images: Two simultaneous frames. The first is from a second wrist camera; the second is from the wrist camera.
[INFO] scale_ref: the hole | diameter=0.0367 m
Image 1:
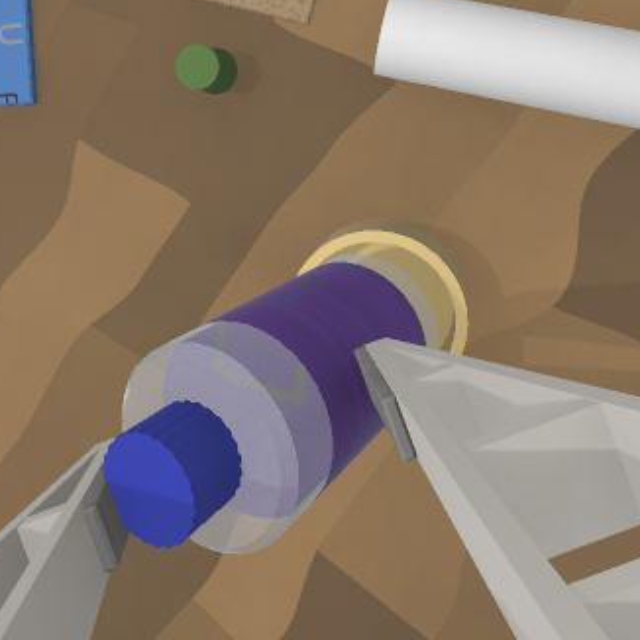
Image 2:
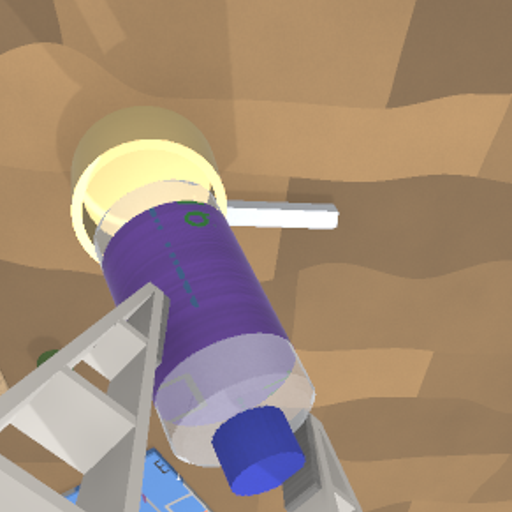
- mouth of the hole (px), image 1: (375, 319)
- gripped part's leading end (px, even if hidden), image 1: (368, 326)
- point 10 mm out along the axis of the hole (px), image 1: (372, 330)
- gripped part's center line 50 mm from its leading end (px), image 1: (250, 413)
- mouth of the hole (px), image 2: (150, 213)
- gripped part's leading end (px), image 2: (155, 226)
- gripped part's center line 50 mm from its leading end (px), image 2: (222, 373)
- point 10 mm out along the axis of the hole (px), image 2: (153, 231)
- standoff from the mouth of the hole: 5.6 mm
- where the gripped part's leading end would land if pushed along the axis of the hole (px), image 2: (153, 215)
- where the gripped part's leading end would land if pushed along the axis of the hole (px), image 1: (370, 320)
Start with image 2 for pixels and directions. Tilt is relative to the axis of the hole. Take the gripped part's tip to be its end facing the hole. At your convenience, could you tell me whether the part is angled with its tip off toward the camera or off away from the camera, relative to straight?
Toward
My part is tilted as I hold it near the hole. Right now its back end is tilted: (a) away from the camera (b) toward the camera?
a
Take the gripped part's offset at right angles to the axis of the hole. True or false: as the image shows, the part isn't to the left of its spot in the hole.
True
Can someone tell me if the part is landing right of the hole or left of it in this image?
It's landing right of it.
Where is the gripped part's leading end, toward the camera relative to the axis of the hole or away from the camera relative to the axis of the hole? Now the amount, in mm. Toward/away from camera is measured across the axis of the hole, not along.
away, 1.0 mm
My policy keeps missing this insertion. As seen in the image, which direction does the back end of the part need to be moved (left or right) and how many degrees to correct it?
Left, 12 degrees
